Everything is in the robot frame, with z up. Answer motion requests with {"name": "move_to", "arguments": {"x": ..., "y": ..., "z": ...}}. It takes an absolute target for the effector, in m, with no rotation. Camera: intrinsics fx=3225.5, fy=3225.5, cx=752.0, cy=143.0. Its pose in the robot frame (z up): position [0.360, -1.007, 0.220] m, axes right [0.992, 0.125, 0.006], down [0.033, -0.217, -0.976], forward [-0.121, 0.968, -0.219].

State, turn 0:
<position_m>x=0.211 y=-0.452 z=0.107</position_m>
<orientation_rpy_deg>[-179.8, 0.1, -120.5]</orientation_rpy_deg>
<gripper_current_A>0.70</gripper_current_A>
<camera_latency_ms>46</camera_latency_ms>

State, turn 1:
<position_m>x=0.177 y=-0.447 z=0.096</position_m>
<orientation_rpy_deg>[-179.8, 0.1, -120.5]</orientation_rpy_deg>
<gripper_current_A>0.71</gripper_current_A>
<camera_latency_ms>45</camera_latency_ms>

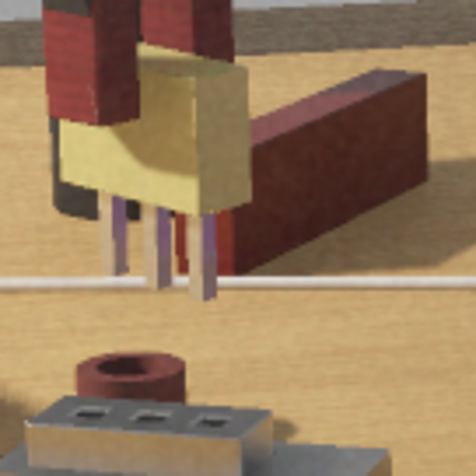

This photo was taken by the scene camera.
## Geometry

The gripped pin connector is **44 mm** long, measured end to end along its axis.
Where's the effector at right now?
x=0.177 y=-0.447 z=0.096

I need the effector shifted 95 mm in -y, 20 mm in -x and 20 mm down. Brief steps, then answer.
Now at x=0.177 y=-0.447 z=0.096
Move by x=-0.020 y=-0.095 z=-0.020
x: 0.177 - 0.020 = 0.157
y: -0.447 - 0.095 = -0.542
z: 0.096 - 0.020 = 0.076
Final answer: {"name": "move_to", "arguments": {"x": 0.157, "y": -0.542, "z": 0.076}}

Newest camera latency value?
45 ms
